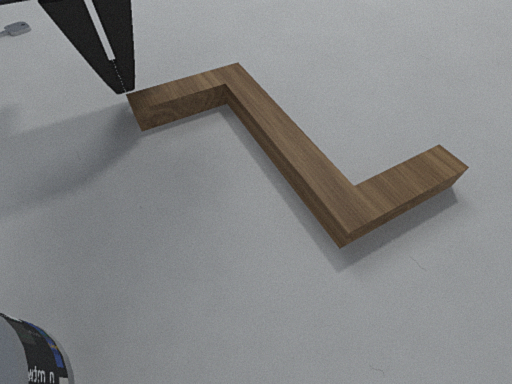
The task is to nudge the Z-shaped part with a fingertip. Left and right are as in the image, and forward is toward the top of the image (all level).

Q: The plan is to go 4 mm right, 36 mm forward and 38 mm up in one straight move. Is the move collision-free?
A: Yes
